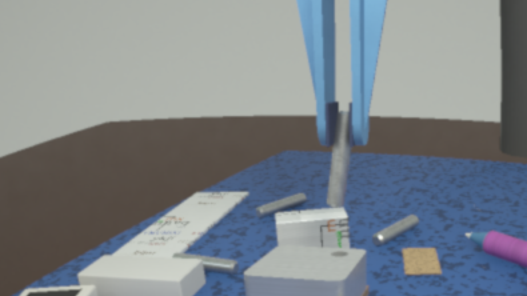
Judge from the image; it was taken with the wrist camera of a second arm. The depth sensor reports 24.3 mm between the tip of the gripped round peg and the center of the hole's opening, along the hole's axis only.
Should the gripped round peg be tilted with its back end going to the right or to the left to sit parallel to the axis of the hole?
left
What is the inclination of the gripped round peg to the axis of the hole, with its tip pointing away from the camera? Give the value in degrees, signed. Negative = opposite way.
-4
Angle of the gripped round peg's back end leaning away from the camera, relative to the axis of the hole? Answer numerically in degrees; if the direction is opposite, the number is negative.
+4
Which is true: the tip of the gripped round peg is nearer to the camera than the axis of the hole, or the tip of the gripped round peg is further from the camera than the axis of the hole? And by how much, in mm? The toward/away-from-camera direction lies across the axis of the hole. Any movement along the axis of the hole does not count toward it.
Can't tell exactly from this view: somewhere between 5.0 mm nearer and 5.0 mm further. I'd look again from closer, or from another side.
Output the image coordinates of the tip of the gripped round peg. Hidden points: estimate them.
(335, 206)
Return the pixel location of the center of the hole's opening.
(339, 254)
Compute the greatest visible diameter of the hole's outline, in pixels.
18 px
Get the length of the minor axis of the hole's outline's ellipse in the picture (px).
5 px
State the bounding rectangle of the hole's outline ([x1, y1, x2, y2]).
[330, 251, 348, 256]
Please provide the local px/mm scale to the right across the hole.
2.0
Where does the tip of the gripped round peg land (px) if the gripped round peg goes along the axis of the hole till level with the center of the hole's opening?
(336, 254)
